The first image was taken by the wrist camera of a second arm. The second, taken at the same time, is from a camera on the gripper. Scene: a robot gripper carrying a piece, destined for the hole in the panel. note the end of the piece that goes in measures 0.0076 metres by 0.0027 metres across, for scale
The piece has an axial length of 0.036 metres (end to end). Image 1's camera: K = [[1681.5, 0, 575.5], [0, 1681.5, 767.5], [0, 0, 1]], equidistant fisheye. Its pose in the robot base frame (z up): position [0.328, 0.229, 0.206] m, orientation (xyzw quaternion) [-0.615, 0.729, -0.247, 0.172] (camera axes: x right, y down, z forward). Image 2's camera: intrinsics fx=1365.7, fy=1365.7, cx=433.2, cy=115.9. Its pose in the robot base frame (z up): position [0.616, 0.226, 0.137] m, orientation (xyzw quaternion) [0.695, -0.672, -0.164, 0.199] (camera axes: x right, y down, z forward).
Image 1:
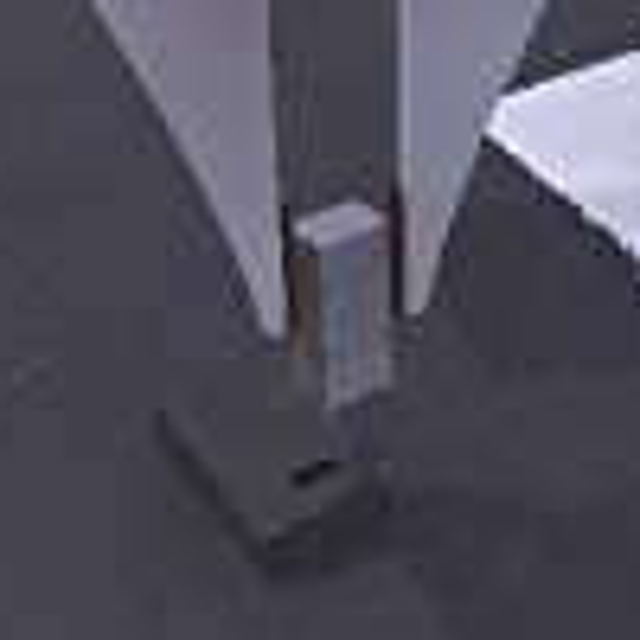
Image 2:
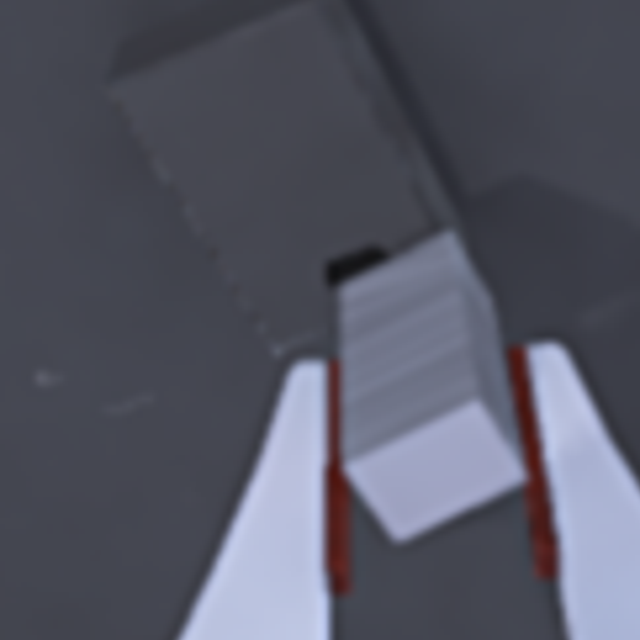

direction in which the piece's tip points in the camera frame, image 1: [-0.05, 0.67, 0.74]
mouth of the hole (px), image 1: (313, 472)
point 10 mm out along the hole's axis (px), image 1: (309, 428)
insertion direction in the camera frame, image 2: [-0.04, -0.50, 0.87]
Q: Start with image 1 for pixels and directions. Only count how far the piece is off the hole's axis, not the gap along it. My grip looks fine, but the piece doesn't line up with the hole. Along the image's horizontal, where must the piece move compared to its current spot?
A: To the left of it.
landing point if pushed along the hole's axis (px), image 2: (411, 226)
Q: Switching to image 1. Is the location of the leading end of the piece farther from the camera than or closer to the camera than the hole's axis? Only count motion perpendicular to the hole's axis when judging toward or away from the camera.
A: farther
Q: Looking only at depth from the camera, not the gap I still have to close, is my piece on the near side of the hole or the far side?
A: It's on the far side.
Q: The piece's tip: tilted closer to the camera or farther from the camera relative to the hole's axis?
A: closer
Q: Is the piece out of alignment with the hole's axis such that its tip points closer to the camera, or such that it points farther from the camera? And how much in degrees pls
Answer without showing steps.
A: 7° closer
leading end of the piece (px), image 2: (413, 261)
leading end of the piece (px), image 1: (345, 416)
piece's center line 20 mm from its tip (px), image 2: (424, 365)
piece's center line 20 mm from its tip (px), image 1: (341, 313)
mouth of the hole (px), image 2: (356, 265)
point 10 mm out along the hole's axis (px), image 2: (355, 320)
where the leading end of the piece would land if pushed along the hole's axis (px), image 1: (347, 445)
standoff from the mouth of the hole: 6.8 mm
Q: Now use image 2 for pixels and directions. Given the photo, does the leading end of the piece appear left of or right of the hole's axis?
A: right
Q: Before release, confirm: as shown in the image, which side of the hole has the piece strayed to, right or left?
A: Right
